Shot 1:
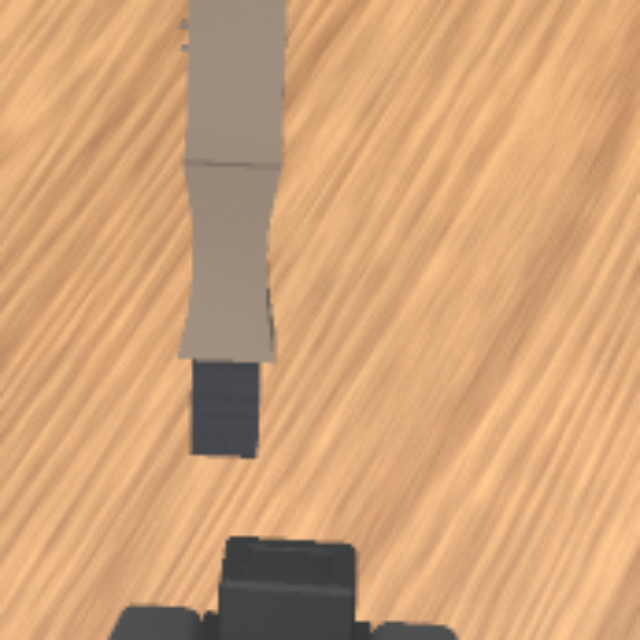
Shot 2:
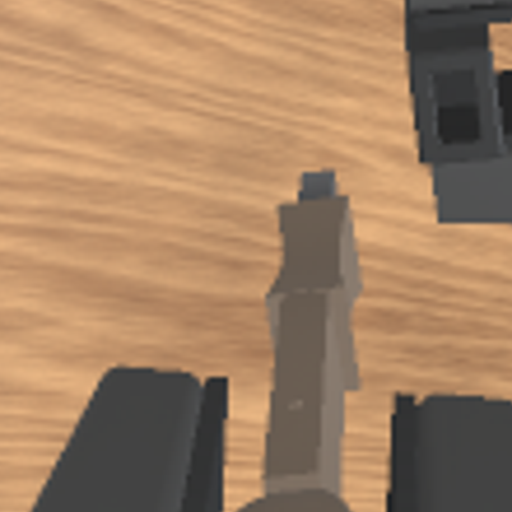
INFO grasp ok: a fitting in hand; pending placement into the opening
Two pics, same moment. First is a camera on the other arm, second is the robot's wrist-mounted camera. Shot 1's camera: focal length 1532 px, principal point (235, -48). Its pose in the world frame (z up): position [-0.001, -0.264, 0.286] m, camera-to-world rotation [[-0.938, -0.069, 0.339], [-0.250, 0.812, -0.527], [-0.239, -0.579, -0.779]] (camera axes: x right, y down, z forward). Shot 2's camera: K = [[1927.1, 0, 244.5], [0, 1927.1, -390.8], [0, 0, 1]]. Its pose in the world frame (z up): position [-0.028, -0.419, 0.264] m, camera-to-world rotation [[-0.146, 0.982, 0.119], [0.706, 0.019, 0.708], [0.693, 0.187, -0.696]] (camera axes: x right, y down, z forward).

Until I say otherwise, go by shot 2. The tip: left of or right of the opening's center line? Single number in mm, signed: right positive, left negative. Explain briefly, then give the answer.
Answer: Tip at (322, 201), opening at (455, 107)
Gap along the axis ≈ 2.9 mm
Pushed straight in, it lands at (323, 187)
Its miss has a component of 131.1 px left
Scale that way ≈ 11.67 px/mm
Offset = 131.1 / 11.67 = 11.2 mm
So: -11.2
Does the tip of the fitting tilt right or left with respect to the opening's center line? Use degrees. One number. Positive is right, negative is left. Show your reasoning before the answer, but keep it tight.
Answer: Tip at (322, 201)
30 mm back along its center line: (310, 378)
If it were straight, that would be at (306, 379)
The difference has a component of 4.2 px right
At about 14.4 px/mm, that's 4.2 / 14.4 = 0.3 mm
Its tail end leans asin(0.3 / 30) = 1° that way, so its tip points left
So: -1
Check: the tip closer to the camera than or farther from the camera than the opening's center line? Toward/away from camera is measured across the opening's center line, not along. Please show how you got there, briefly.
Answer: Shot 2: tip at (322, 201), opening at (455, 107)
Shot 1: tip at (224, 449), opening at (289, 560)
Let g be the gap along the axis, d the offset away from shot 2's camera, and s the offset to the right in shot 2
s ≈ -11.2 mm
In shot 2 it looks 7.0 mm out along the axis: 0.35 g + 0.93 d + 0.09 s = 7.0
In shot 1 it looks 8.3 mm out along the axis: 0.88 g + 0.07 d - 0.47 s = 8.3
Solving: g = 2.9 mm, d = 7.5 mm
So: Farther
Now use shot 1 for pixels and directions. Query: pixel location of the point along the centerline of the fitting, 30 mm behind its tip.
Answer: (236, 94)
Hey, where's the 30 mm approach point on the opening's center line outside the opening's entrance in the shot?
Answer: (304, 169)
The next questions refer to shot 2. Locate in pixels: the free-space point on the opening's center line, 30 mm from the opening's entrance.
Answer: (468, 263)
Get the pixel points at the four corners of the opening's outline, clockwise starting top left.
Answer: (430, 74), (472, 70), (481, 140), (439, 144)
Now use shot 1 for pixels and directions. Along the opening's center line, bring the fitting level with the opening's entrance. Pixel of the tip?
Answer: (223, 482)
